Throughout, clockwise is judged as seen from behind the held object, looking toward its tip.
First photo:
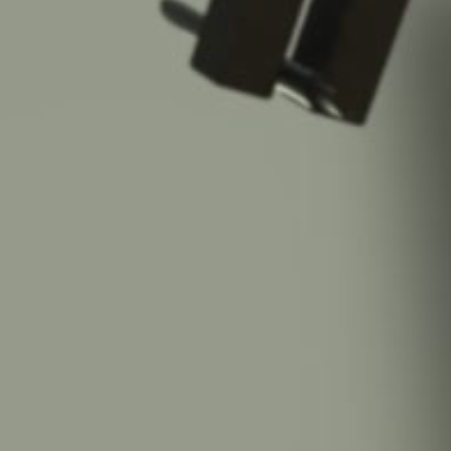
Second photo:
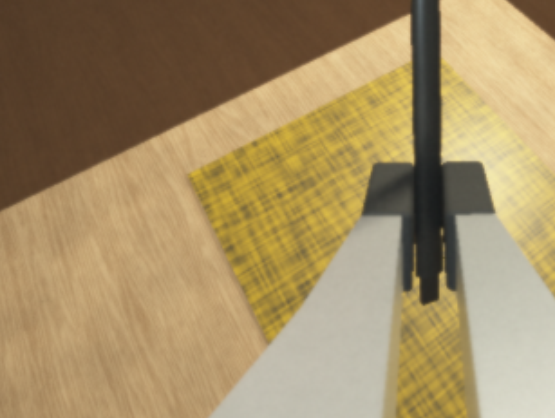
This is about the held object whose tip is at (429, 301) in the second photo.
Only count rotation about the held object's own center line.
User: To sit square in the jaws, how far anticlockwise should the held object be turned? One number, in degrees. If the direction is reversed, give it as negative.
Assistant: -29.6
